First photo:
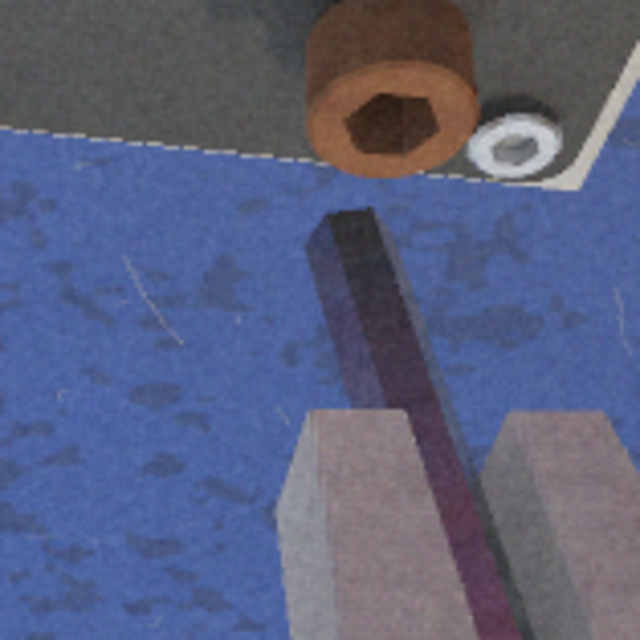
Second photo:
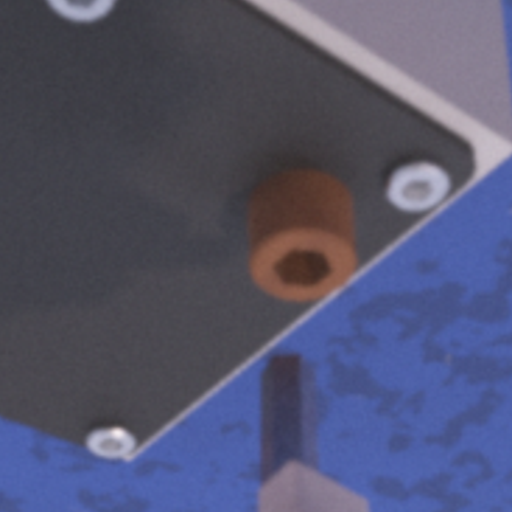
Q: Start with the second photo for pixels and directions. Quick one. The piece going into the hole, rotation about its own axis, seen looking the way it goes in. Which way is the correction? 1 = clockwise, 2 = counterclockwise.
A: 1
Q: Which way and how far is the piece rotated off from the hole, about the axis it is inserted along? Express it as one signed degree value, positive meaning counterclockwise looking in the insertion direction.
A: +12°
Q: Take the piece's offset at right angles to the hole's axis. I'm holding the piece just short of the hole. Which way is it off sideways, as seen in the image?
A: Left.
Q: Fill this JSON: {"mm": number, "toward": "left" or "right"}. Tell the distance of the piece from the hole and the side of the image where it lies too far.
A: {"mm": 2.0, "toward": "left"}
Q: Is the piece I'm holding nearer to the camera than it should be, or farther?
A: It's farther than it should be.
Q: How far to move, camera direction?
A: 2.6 mm toward the camera.
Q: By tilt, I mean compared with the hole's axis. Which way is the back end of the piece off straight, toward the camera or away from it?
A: Toward the camera, by 12°.
